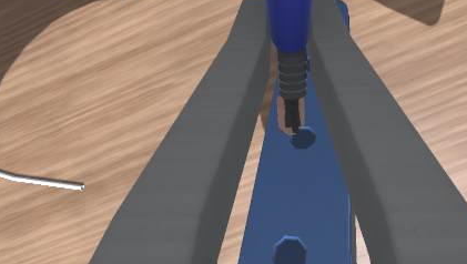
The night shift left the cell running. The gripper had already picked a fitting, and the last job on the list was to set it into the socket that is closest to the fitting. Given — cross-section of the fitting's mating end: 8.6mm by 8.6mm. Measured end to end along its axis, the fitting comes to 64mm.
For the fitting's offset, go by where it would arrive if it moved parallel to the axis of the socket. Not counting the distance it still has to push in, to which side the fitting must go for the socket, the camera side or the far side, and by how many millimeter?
To the far side, 2 mm.

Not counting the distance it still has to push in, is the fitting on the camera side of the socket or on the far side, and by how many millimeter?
On the camera side, 2 mm.

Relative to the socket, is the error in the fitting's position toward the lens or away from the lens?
Toward the lens

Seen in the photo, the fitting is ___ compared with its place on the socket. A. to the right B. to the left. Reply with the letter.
B

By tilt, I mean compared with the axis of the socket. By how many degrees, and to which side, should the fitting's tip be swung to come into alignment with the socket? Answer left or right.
8 degrees, right

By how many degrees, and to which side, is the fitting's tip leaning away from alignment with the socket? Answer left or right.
8 degrees, left

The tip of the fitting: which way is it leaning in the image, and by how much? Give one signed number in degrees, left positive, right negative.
8°
